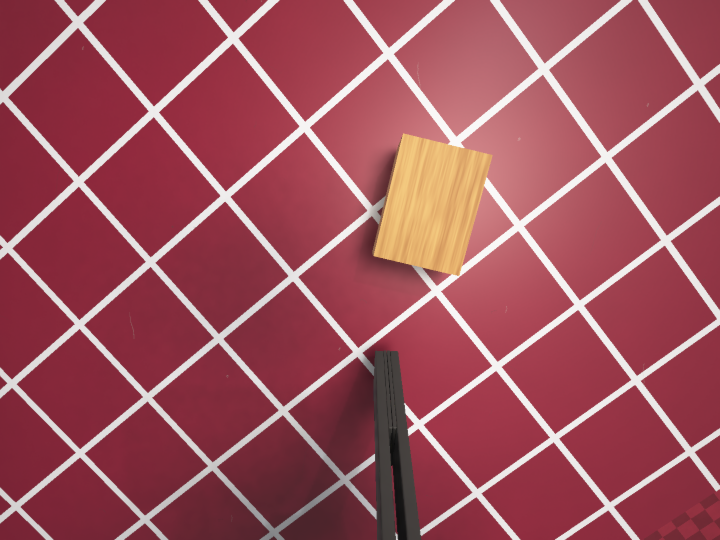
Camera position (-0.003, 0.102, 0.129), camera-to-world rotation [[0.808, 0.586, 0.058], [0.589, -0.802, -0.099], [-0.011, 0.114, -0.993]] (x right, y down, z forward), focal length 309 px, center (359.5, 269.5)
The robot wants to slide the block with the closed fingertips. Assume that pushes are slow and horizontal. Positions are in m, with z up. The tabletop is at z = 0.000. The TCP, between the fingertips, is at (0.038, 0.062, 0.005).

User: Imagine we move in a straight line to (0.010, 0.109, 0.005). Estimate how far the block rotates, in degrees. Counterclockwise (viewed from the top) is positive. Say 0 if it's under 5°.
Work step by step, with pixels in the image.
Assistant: The push goes from (385, 369) to (399, 237).
In the image, it goes mostly up.
The center of mass is at (426, 208).
The push's line passes left of the center of mass.
Pushing up, left of the center of mass, turns it clockwise.
Answer: -13
